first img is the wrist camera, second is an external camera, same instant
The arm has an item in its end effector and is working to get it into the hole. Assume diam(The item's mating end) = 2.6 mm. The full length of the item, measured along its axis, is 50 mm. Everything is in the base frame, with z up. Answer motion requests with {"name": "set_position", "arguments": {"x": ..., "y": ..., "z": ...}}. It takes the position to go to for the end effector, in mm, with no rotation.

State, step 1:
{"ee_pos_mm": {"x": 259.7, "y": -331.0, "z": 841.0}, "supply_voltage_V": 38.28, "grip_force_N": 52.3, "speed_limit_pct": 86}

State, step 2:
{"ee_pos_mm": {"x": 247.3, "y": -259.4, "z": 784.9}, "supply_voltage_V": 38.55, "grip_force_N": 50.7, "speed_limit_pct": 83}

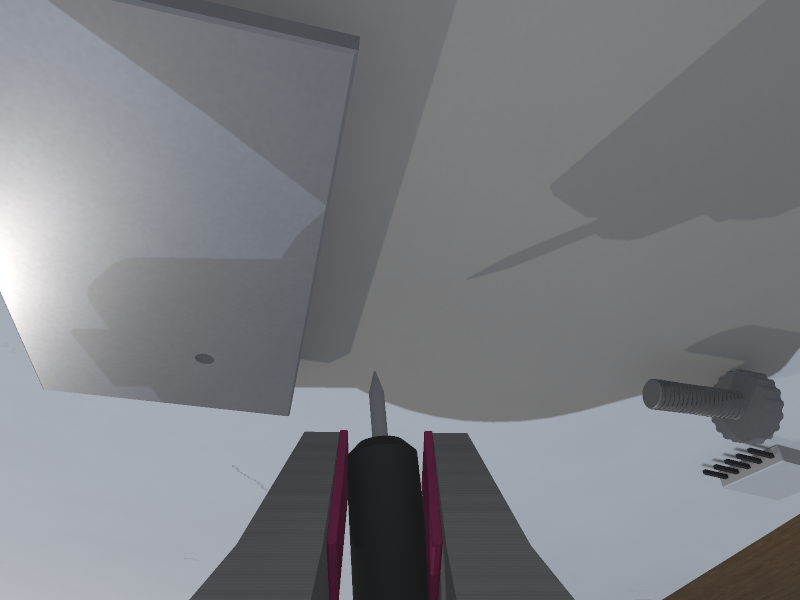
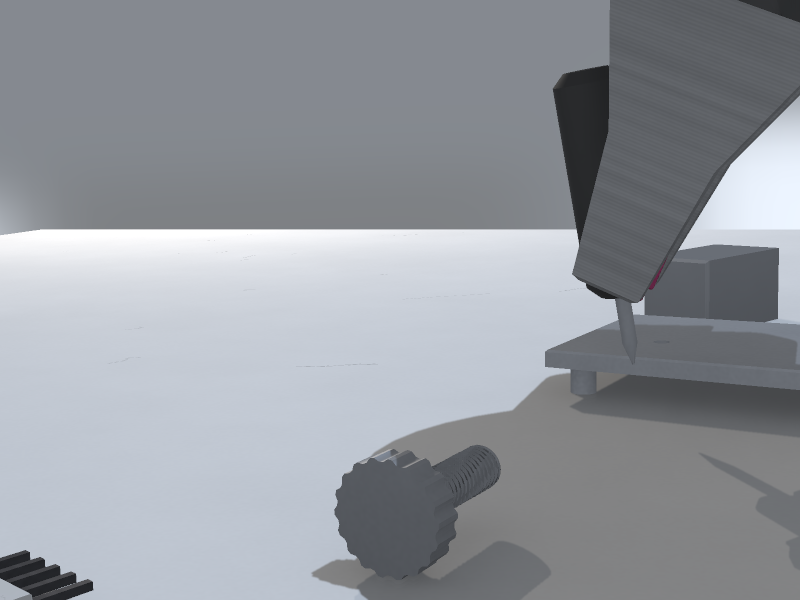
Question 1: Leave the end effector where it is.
{"name": "set_position", "arguments": {"x": 247.3, "y": -259.4, "z": 784.9}}
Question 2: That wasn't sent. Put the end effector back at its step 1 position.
{"name": "set_position", "arguments": {"x": 259.7, "y": -331.0, "z": 841.0}}
